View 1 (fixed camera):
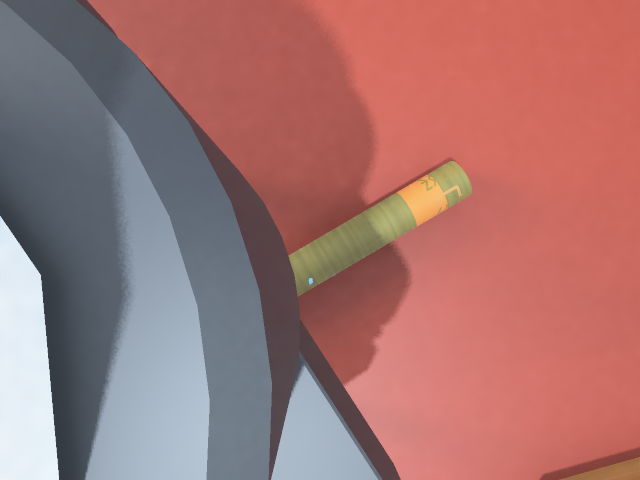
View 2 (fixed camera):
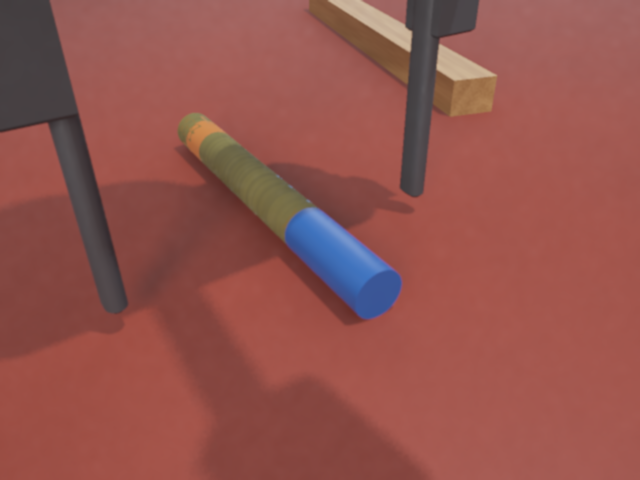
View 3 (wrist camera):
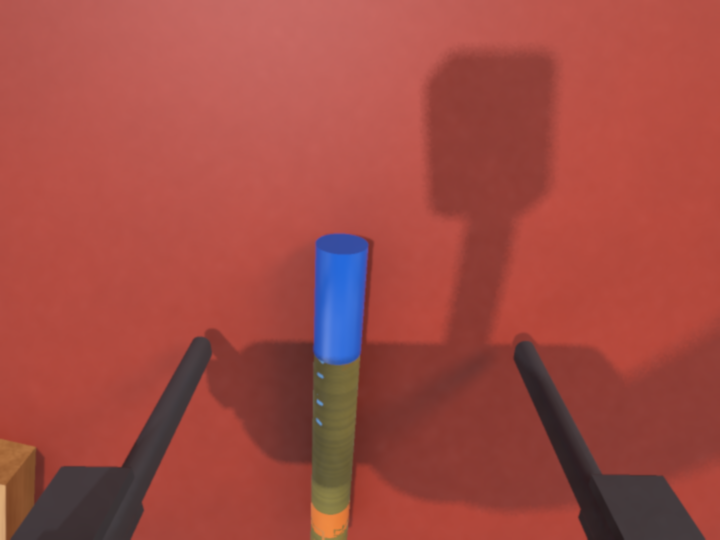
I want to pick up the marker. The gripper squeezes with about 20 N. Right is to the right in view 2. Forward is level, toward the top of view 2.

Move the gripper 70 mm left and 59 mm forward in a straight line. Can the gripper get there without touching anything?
Yes.
